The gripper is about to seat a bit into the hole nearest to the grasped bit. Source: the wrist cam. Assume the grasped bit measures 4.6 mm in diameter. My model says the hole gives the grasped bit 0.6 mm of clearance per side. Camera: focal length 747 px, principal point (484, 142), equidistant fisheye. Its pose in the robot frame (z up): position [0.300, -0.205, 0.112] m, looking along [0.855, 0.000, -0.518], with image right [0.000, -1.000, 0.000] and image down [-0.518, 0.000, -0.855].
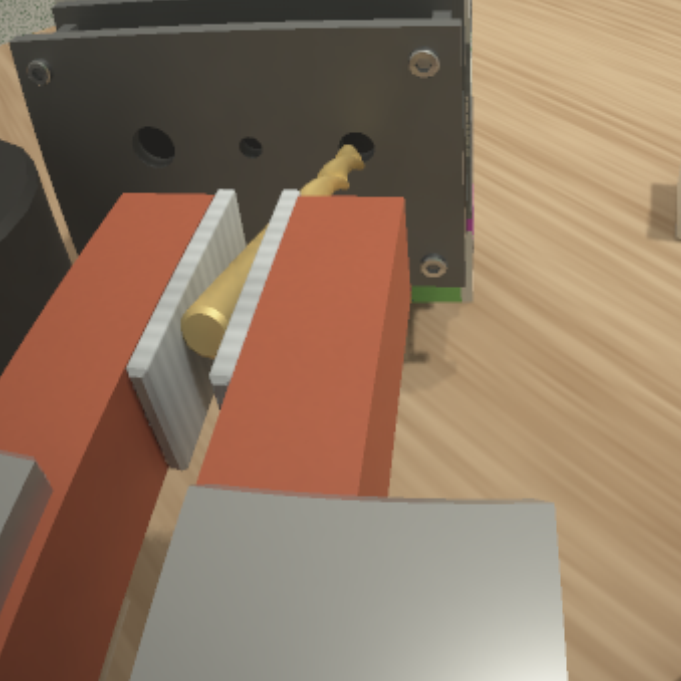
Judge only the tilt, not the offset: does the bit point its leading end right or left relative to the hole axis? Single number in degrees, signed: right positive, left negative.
7

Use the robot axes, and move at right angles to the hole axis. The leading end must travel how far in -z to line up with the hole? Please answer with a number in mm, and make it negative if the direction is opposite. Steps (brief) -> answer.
Move right ≈ 0.1 mm, along [0.00, -0.95, -0.31]
Move away from the camera ≈ 0.3 mm, along [0.00, 0.31, -0.95]
z: 0.1 × -0.31 + 0.3 × -0.95 = -0.3 mm
Answer: 0.3

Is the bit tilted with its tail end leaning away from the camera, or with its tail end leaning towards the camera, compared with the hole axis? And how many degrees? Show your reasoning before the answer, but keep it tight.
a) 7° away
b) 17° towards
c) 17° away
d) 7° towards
If it were straight, the bit would be seen about 34° from end-on
It's seen about 17° from end-on
Its tail end leans 34 - 17 = 17° towards the camera, so its leading end points away from the camera
Answer: b

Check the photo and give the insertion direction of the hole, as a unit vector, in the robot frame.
[1.00, 0.00, 0.00]

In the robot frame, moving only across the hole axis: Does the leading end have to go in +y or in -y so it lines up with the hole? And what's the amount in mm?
0.0 mm

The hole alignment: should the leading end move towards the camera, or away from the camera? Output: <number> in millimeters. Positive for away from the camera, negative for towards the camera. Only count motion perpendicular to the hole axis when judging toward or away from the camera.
0.3
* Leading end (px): (353, 157)
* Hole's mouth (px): (356, 147)
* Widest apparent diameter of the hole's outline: 36 px
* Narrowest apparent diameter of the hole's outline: 30 px
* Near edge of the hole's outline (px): (360, 132)
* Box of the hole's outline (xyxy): [338, 132, 374, 163]
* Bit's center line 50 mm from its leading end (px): (249, 280)
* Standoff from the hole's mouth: 3.3 mm
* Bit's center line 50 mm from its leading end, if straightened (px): (287, 417)
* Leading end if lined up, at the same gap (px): (353, 159)
